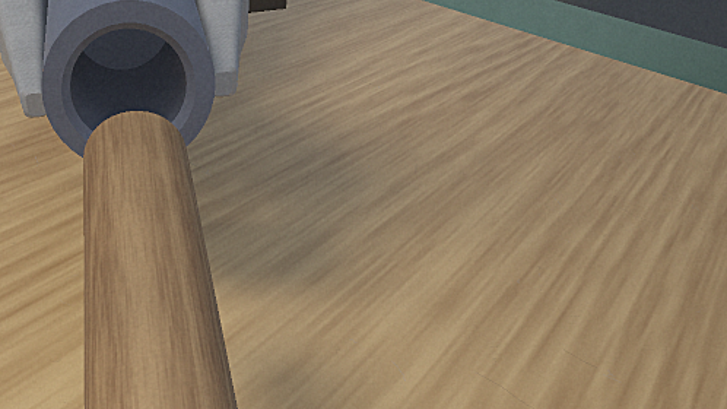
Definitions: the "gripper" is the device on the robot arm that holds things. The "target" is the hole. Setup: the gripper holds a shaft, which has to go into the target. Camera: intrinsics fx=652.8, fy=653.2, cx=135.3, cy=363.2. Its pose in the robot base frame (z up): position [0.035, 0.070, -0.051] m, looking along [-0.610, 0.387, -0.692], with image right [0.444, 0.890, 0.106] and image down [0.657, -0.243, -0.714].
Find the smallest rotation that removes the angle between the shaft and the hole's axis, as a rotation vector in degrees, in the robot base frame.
[0, 0, 0]
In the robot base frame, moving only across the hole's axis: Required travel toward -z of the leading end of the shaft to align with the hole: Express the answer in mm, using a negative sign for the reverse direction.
-2
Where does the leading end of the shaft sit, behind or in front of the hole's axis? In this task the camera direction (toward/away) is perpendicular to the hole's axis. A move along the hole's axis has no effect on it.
behind
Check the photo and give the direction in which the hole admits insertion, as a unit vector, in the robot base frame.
[-0.92, 0.39, 0.08]
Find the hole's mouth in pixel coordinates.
x=128, y=93
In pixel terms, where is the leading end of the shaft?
x=134, y=156
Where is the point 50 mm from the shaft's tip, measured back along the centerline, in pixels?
x=151, y=323
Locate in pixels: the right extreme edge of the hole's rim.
x=187, y=86
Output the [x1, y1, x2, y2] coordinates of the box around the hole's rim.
[70, 32, 187, 146]
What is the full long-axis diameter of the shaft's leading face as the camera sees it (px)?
88 px
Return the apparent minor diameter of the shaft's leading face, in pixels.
79 px
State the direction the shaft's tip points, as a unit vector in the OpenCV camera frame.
[-0.06, -0.75, 0.65]
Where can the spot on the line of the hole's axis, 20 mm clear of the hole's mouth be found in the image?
x=133, y=138
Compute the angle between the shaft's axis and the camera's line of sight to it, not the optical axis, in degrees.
32°
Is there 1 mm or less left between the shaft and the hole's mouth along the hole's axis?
no
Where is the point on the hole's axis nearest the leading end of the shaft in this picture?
x=134, y=146
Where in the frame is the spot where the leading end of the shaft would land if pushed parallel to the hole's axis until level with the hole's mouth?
x=129, y=102
